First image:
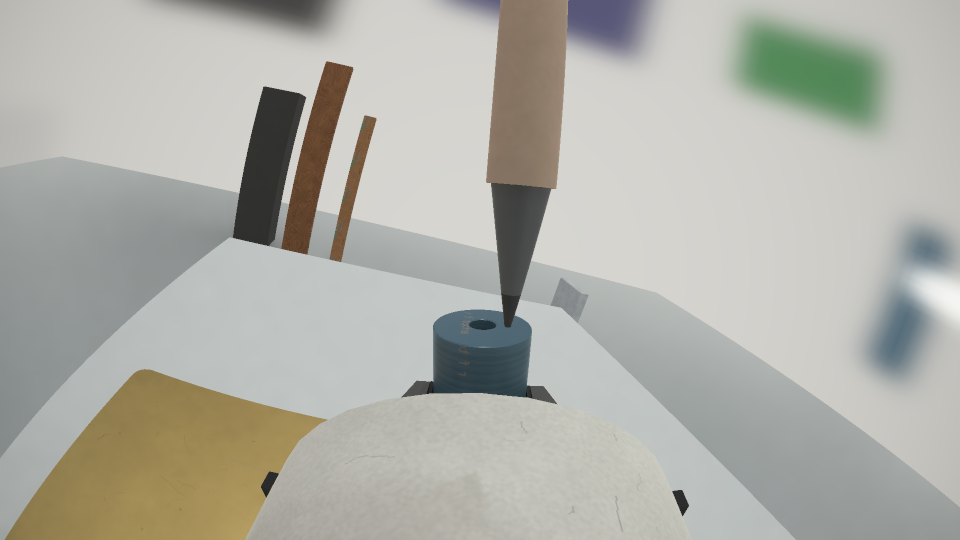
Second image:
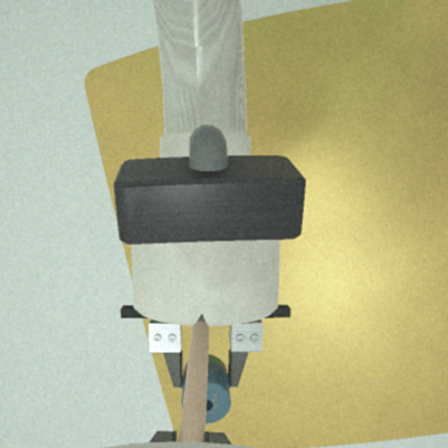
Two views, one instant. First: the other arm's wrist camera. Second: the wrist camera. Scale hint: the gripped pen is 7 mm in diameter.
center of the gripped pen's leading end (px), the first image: (507, 326)
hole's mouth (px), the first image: (482, 324)
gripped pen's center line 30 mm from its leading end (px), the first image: (532, 40)
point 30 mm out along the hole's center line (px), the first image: (487, 216)
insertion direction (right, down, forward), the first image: [-0.04, 0.97, 0.24]
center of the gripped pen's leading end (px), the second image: (201, 314)
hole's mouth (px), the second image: (206, 405)
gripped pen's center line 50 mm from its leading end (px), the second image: (197, 374)
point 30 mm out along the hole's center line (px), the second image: (207, 438)
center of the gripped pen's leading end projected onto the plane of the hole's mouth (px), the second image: (201, 295)
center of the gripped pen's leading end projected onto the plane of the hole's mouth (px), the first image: (494, 496)

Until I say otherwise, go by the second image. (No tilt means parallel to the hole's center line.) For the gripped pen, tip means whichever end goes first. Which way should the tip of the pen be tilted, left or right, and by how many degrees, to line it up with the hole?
Left, 2 degrees

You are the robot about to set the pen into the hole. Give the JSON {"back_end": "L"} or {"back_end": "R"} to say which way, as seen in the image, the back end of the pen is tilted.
{"back_end": "L"}

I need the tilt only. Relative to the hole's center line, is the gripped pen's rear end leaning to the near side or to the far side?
far side

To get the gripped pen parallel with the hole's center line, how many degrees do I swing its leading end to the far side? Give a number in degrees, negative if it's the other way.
2

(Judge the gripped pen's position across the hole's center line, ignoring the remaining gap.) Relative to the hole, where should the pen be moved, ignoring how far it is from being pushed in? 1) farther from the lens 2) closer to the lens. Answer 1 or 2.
1

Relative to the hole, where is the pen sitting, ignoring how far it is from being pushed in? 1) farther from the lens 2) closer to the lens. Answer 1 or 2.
2
